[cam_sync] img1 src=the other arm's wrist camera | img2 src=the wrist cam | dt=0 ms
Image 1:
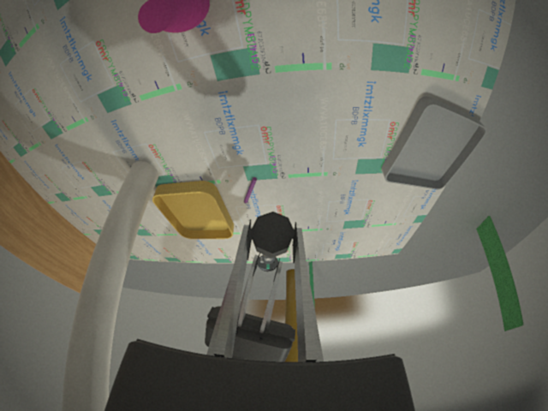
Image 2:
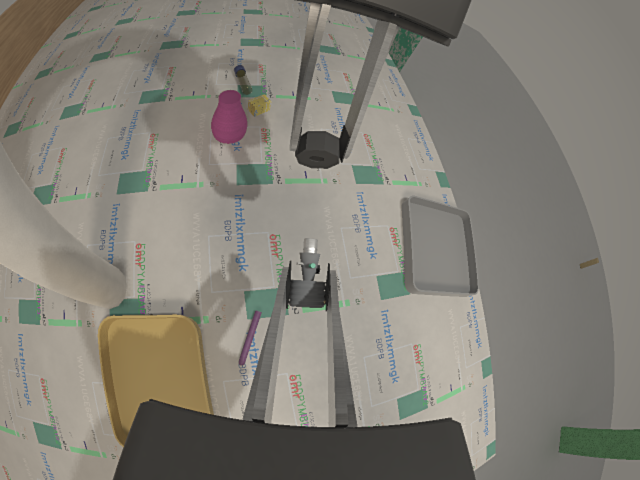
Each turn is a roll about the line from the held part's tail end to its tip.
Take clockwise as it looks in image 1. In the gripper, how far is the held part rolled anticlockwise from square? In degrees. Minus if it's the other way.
14

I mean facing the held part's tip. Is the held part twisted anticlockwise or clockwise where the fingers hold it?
anticlockwise
